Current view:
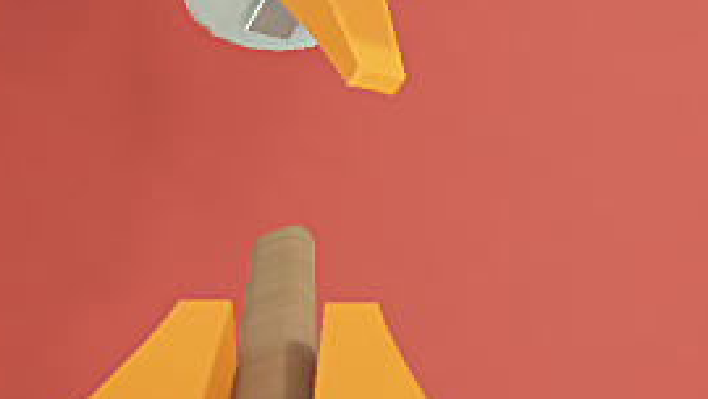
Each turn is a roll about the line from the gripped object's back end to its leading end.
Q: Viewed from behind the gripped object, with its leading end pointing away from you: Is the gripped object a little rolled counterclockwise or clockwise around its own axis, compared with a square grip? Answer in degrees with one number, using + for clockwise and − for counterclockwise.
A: -19
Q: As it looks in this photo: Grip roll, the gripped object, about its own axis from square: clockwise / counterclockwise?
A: counterclockwise
